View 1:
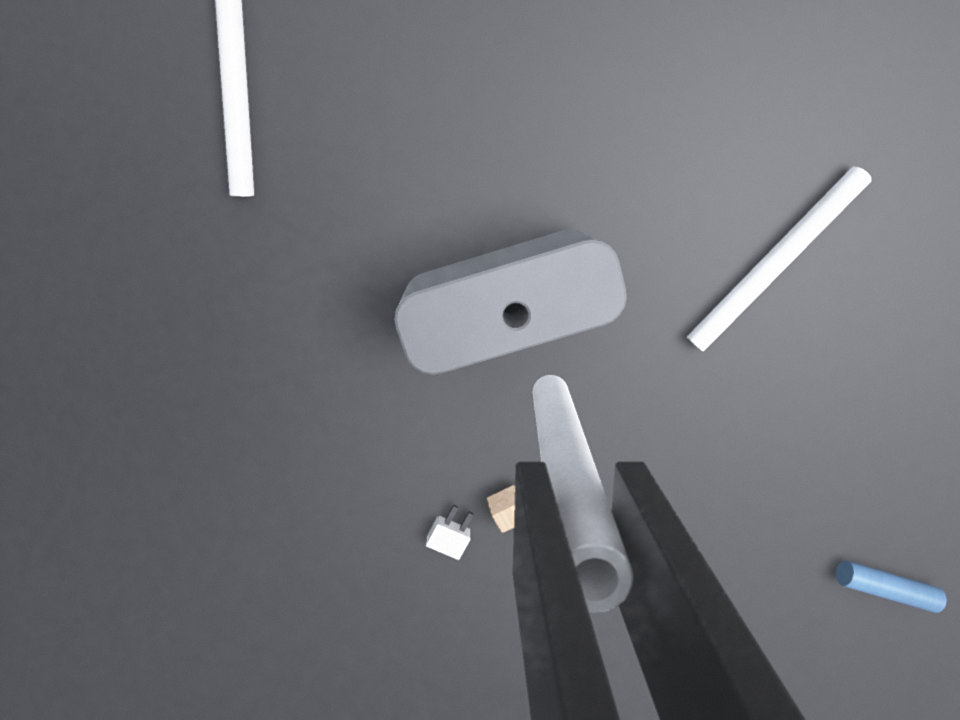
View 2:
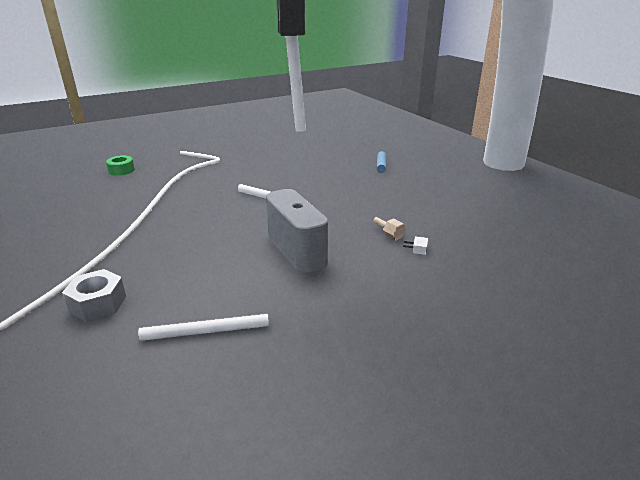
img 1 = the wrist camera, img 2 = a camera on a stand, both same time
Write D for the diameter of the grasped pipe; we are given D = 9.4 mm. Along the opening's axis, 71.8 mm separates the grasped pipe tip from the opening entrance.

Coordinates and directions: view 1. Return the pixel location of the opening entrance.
(515, 315)
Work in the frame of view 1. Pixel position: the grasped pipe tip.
(550, 392)
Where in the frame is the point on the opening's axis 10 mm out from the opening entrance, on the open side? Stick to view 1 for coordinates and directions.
(518, 321)
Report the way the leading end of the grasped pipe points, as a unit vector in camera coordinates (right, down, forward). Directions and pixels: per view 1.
[0.05, -0.19, 0.98]
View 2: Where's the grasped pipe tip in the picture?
(300, 129)
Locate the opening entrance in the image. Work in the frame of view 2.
(297, 205)
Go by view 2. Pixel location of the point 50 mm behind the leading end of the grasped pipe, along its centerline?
(295, 71)
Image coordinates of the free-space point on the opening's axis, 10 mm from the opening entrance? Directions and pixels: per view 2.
(297, 195)
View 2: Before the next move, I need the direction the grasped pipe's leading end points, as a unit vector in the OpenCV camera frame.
[0.07, 0.81, 0.58]
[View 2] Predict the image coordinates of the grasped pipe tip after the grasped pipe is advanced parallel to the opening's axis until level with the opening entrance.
(302, 203)
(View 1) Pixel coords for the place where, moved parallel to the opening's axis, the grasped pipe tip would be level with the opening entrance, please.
(525, 329)
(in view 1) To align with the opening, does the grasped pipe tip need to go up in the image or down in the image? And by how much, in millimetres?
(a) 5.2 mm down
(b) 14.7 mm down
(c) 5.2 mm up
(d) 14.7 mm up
c
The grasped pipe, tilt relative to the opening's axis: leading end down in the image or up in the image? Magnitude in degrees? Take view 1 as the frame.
Down, 5°
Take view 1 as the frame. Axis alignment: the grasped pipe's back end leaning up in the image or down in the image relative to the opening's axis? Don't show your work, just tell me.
Up
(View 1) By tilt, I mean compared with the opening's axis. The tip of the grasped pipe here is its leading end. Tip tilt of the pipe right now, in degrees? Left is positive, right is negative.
-4°
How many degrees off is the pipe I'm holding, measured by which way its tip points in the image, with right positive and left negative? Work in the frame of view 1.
4°
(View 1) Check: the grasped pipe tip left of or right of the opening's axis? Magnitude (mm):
Right, 3.6 mm
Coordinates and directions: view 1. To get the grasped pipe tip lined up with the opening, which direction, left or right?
Left
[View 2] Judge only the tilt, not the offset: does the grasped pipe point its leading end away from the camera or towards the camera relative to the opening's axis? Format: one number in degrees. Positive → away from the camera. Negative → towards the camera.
5
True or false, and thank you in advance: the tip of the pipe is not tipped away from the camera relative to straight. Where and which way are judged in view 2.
False
